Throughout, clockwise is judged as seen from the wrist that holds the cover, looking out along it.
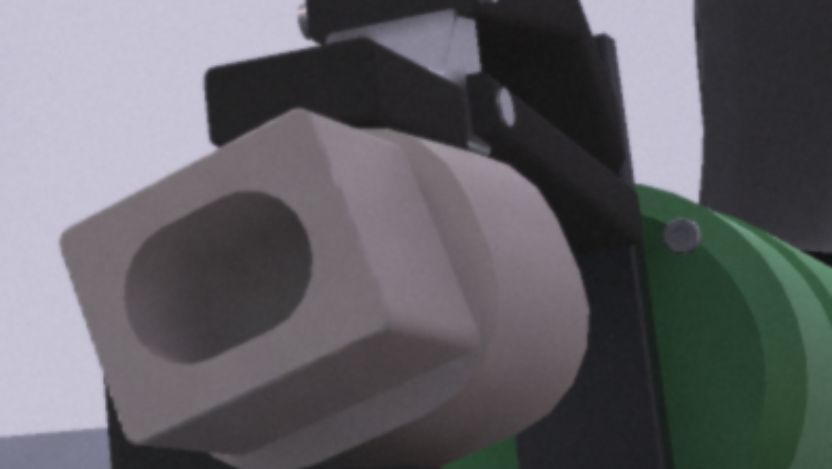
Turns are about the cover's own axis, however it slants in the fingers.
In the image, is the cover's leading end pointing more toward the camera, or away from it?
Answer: Toward
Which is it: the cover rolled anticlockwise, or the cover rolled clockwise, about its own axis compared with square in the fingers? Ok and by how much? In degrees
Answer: Clockwise, 16°
